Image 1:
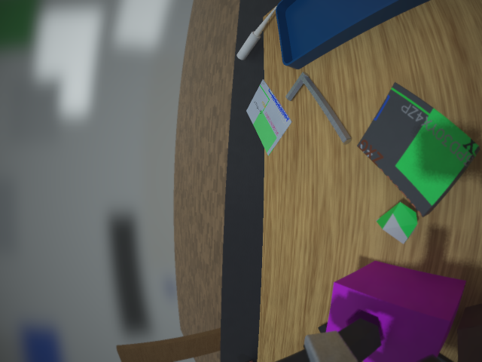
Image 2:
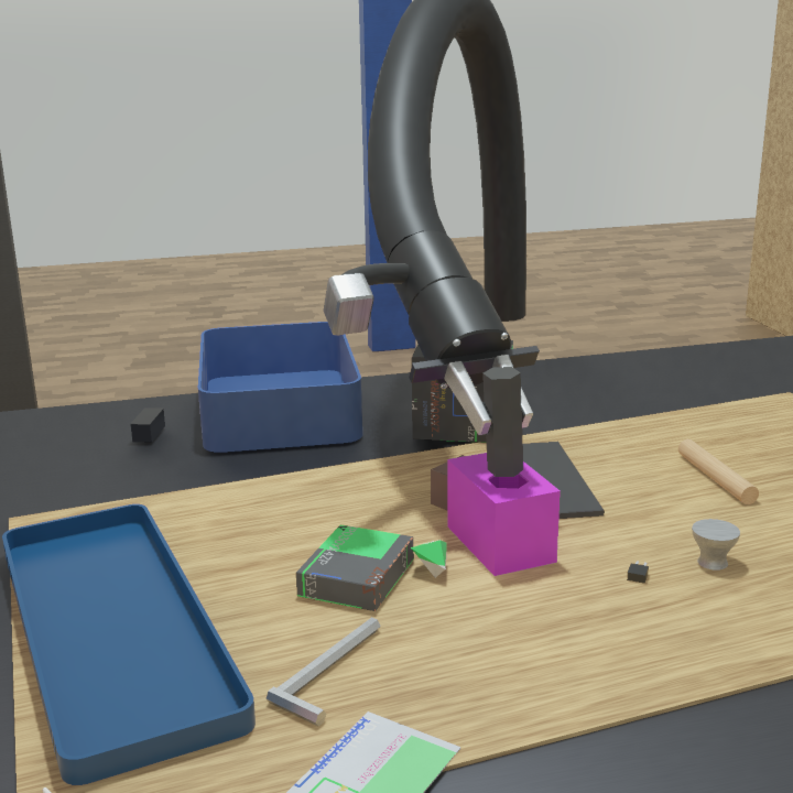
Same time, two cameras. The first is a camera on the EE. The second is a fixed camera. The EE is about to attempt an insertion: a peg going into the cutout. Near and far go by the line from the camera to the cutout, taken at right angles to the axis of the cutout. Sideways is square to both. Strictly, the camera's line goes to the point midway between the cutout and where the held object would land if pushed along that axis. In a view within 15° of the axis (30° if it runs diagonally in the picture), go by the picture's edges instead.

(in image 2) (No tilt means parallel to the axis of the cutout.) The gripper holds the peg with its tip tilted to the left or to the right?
The tip is tilted to the right.

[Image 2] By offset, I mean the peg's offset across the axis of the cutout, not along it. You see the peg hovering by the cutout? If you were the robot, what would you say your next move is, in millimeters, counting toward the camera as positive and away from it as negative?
+3.9 mm

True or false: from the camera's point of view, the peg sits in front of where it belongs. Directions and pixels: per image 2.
False

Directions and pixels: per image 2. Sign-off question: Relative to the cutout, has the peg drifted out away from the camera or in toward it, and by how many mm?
Out away from the camera, 3.9 mm

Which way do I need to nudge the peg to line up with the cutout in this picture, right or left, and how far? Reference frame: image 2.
Right, 1.8 mm

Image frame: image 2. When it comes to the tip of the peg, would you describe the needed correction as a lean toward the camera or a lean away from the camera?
Toward
